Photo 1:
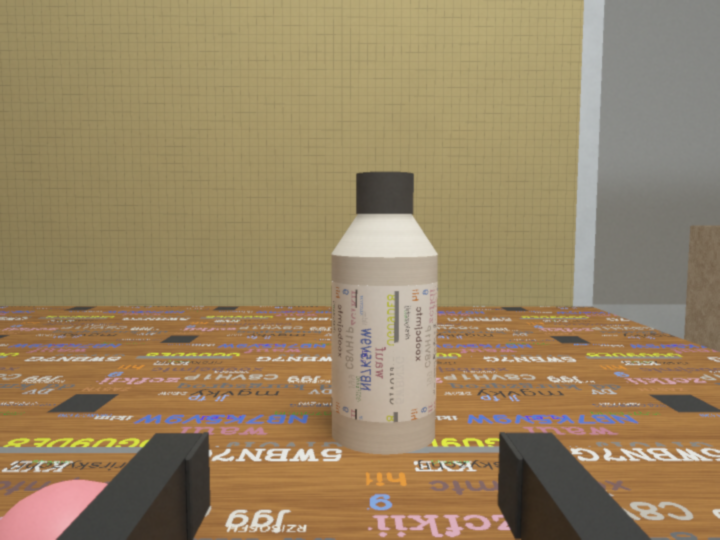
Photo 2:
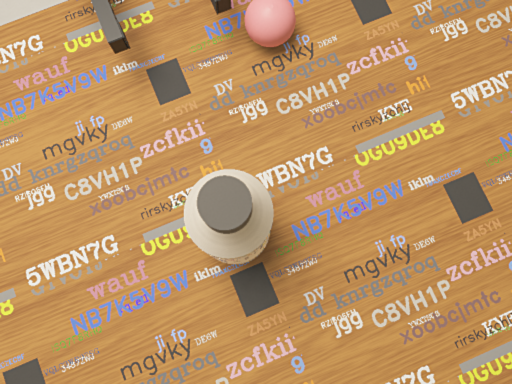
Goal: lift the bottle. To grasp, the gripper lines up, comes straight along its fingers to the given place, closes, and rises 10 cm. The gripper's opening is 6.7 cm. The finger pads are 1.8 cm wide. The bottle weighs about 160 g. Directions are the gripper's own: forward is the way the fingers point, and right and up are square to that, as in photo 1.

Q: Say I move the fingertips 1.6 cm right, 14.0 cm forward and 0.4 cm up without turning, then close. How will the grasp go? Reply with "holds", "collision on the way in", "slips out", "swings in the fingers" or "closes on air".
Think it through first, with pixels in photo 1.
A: Open fingertips: [319, 331] and [457, 331]
Their height above the table: 5.3 cm
Way in: clear.
The fingers overlap it by 2.1 cm from their tips.
Width at the pads: 4.9 cm
Once gripped, the pads press on it about 15° from head-on.
Weight: about 160 g
Center of mass: [383, 325]
The pads can hold that.
Answer: holds
